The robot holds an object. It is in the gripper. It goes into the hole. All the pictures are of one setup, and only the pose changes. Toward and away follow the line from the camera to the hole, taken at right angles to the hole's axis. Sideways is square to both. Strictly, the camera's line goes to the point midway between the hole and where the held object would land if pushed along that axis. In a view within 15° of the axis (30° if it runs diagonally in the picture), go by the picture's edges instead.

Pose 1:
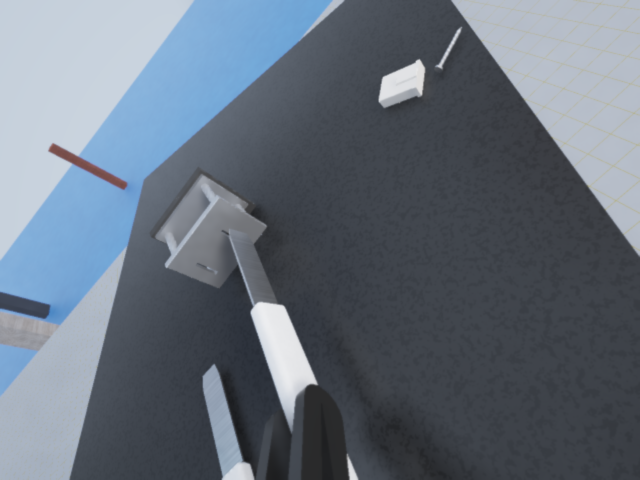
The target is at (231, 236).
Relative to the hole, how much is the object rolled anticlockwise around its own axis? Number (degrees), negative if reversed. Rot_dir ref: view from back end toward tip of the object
12.8
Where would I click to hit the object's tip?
(237, 231)
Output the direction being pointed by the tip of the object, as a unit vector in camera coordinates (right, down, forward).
[-0.38, -0.62, 0.69]

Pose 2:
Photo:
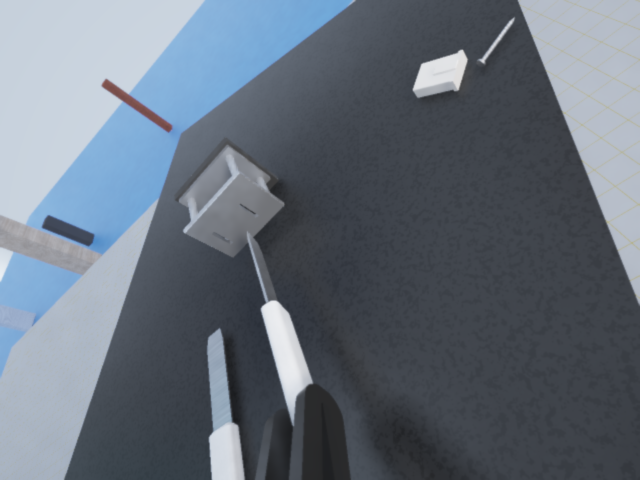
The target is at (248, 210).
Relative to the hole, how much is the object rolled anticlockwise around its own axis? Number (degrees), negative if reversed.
-16.8
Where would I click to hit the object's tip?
(252, 237)
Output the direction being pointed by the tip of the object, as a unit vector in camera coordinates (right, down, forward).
[-0.32, -0.59, 0.75]

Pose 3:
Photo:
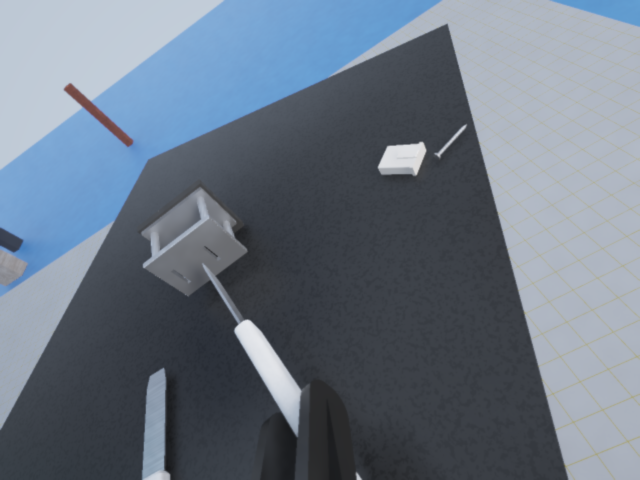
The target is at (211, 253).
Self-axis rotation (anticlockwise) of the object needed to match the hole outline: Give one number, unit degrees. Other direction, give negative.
7.6
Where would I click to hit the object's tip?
(208, 269)
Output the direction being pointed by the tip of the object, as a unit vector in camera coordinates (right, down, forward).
[-0.53, -0.43, 0.73]
